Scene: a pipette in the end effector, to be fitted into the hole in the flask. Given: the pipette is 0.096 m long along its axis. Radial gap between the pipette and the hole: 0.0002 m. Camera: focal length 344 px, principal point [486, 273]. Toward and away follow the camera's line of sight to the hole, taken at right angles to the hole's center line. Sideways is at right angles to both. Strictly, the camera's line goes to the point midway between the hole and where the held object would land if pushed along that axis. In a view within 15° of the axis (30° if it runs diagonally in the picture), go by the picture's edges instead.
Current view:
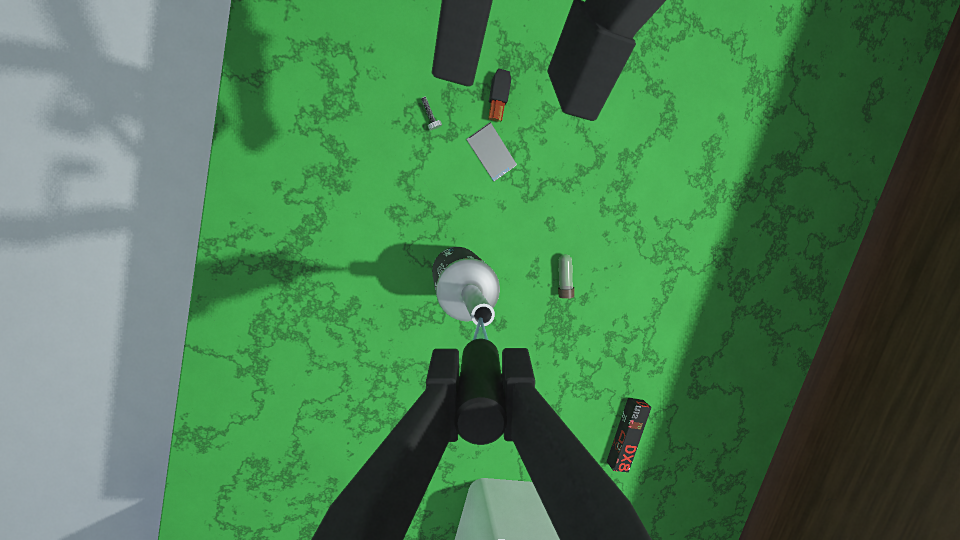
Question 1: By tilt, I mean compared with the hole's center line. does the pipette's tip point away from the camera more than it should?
yes
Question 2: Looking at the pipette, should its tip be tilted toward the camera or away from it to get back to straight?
toward
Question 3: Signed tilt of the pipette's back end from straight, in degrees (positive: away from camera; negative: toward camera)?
-5°
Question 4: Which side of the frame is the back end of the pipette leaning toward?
Left
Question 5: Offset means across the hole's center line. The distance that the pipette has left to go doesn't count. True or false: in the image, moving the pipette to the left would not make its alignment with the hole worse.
False
